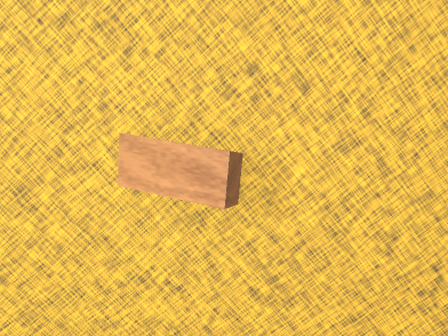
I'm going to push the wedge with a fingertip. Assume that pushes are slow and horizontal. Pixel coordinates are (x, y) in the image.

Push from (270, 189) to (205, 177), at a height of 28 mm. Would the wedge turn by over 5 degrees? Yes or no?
No
